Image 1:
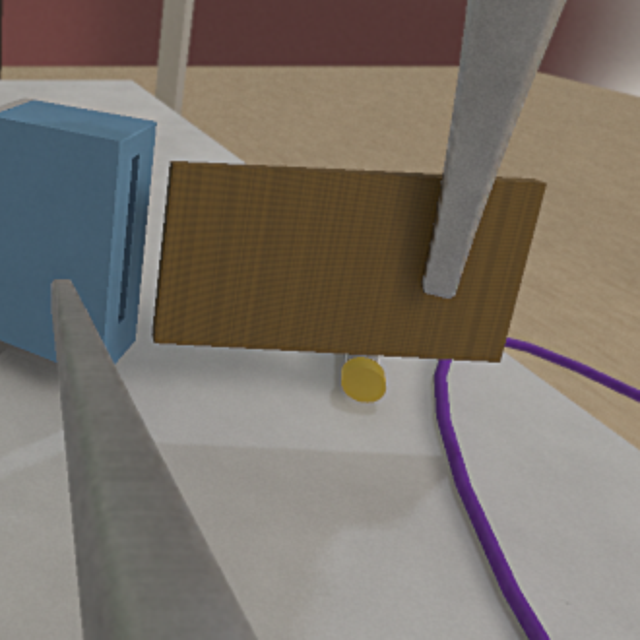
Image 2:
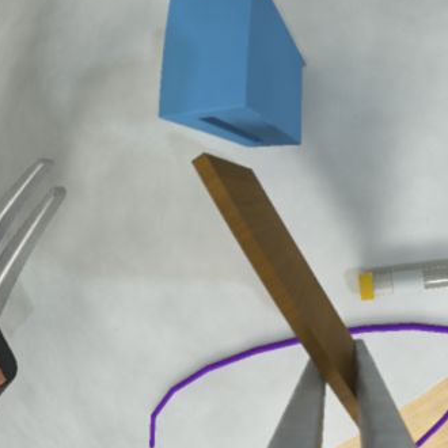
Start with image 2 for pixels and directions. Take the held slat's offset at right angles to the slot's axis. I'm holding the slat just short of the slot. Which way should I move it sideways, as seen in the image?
Right.

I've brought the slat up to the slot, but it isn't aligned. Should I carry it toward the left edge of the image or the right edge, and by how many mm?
The right edge, 4 mm

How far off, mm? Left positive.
4 mm

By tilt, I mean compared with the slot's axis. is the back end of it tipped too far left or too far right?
right

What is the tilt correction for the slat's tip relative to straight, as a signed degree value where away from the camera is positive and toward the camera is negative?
-11°

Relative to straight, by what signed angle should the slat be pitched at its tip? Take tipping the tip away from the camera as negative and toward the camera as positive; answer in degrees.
+11°

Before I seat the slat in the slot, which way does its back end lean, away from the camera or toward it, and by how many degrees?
Toward the camera, by 11 degrees.
